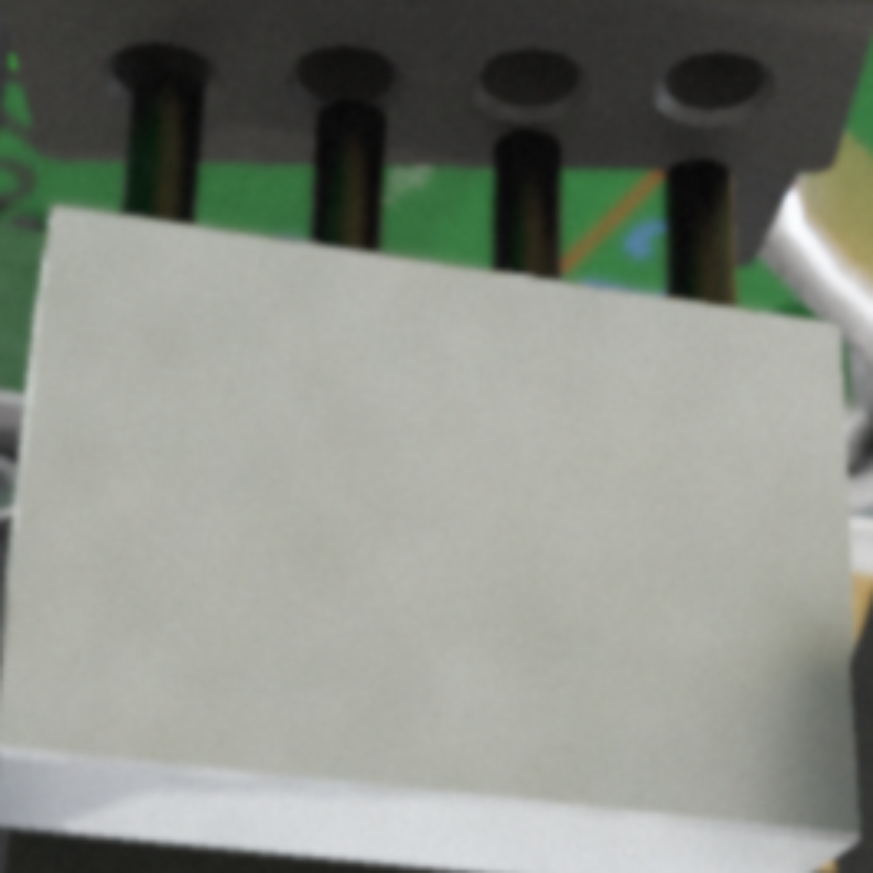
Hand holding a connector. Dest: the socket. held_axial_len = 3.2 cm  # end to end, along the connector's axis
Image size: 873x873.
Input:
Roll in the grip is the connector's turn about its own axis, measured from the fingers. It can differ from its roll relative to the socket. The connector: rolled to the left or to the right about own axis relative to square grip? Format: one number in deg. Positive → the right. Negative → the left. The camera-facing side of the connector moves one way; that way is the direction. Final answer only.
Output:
13
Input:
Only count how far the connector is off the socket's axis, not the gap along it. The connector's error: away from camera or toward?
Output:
Away from the camera.
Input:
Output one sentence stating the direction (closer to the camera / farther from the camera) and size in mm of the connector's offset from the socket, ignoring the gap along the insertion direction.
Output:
The connector is 2.2 mm farther from the camera.
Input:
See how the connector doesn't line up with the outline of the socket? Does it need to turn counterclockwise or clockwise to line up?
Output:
counterclockwise
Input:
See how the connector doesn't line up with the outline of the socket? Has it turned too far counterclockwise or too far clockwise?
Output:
clockwise
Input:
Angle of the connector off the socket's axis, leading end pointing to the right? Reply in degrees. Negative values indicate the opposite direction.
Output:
1
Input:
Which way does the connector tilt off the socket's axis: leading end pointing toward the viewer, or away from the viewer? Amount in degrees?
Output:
Toward, 1°
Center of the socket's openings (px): x=437, y=85
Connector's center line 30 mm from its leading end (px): x=420, y=782
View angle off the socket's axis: 53°
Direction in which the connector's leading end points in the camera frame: [0.03, -0.92, 0.38]
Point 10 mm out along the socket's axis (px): x=434, y=283
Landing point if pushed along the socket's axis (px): x=440, y=115
